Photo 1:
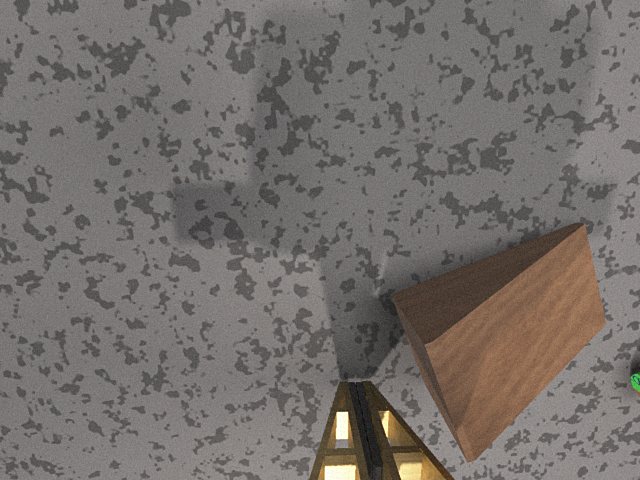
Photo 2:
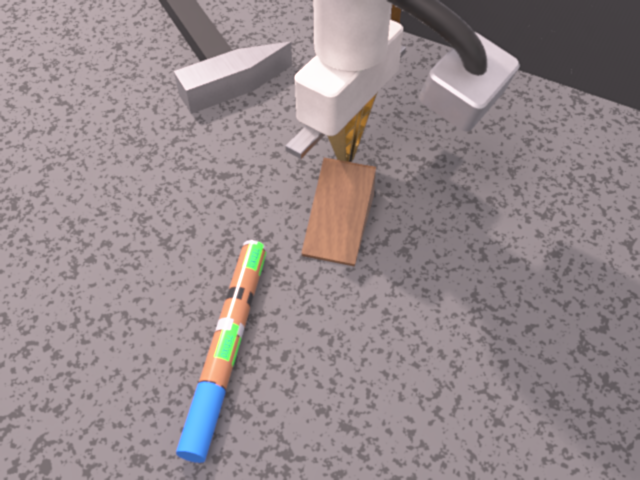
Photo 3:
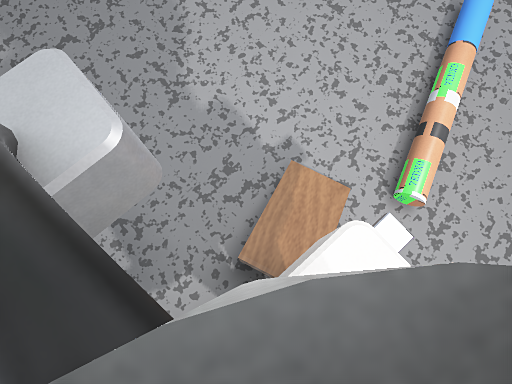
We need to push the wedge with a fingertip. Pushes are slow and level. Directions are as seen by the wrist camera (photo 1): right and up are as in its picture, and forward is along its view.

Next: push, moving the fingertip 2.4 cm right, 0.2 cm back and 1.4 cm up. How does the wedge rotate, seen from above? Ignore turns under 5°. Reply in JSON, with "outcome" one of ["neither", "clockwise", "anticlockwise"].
{"outcome": "neither"}
